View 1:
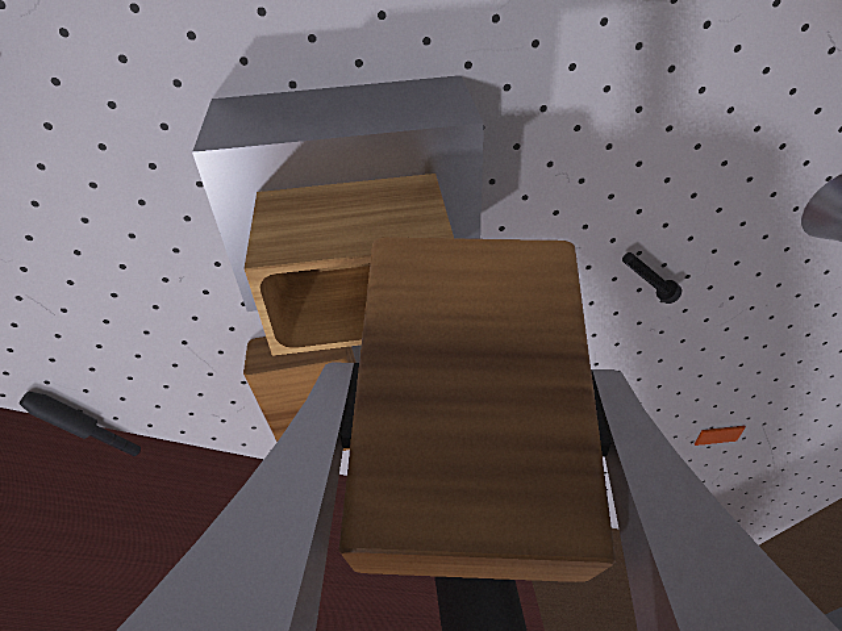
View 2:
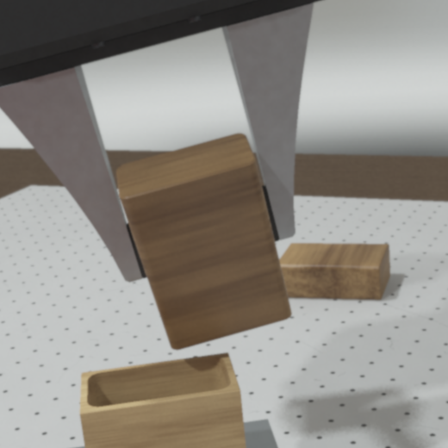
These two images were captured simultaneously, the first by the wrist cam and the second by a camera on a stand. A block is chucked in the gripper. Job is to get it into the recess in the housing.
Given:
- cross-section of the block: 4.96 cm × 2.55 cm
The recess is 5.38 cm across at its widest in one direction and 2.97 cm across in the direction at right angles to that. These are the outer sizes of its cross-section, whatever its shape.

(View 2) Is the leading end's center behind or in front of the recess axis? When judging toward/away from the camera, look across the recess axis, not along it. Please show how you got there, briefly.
View 2: leading end at [227, 316], recess at [158, 380]
View 1: leading end at [470, 268], recess at [358, 304]
Let g be the gap along the axis, d the offset away from view 2's camera, and s the offset to the right in view 2
s ≈ 29.9 mm
In view 2 it looks 21.6 mm out along the axis: 0.9 g + 0.43 d - 0.02 s = 21.6
In view 1 it looks -7.4 mm out along the axis: 0.66 g - 0.75 d - 0.01 s = -7.4
Solving: g = 14.2 mm, d = 21.9 mm
Answer: Behind

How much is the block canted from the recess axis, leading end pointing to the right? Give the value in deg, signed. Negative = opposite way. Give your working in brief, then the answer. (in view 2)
Leading end at [227, 316]
50 mm back along its center line: [198, 214]
If it were straight, that would be at [216, 196]
The difference has a component of 20.8 px to the left
At about 2.64 px/mm, that's 20.8 / 2.64 = 7.9 mm
Its rear end leans asin(7.9 / 50) = 9° that way, so its leading end points to the right
Answer: +9

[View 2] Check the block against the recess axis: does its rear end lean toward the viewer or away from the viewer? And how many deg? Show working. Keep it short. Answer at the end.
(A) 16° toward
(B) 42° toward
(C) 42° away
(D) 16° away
If it were straight, the block would be seen about 68° from end-on
It's seen about 52° from end-on
Its rear end leans 68 - 52 = 16° toward the viewer, so its leading end points away from the viewer
Answer: A

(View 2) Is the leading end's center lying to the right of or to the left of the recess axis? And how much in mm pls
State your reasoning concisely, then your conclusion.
Leading end at [227, 316], recess at [158, 380]
Gap along the axis ≈ 14.2 mm
Pushed straight in, it lands at [231, 348]
Its miss has a component of 75.9 px to the right
Scale that way ≈ 2.54 px/mm
Offset = 75.9 / 2.54 = 29.9 mm
Answer: Right, 29.9 mm

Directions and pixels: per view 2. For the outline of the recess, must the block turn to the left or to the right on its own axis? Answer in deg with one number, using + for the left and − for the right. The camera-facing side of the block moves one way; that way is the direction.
-1
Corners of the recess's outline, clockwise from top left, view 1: [255, 275], [447, 254], [448, 329], [278, 349]
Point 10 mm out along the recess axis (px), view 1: [360, 327]
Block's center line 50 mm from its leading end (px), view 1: [472, 457]
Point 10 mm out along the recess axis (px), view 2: [155, 357]
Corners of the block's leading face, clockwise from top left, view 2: [166, 315], [279, 283], [292, 318], [173, 351]
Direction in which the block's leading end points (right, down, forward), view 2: [0.20, 0.80, 0.57]
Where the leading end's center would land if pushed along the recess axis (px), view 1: [461, 237]

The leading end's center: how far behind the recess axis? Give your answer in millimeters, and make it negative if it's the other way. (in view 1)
-17.8

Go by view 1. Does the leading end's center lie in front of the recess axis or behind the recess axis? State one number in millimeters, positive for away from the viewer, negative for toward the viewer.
-17.8
